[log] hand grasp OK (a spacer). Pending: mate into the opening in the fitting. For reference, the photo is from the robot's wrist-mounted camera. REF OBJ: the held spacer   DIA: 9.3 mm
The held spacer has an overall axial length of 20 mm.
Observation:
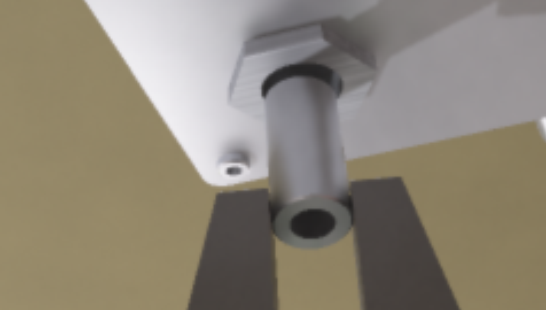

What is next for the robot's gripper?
Swing the spacer's back end 10 degrees to the far side, pivoting on its tip. Then slide it straight in.
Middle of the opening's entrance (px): [302, 88]
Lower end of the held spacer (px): [300, 103]
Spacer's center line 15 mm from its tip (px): [309, 192]
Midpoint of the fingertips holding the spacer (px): [310, 203]
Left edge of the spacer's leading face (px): [264, 107]
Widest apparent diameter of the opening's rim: 82 px
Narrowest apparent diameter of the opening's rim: 50 px
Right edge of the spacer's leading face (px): [336, 100]
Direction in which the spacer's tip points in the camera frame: [-0.08, -0.61, 0.79]
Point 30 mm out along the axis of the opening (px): [320, 307]
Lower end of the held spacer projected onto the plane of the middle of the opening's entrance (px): [299, 89]
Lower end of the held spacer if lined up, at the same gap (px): [303, 103]
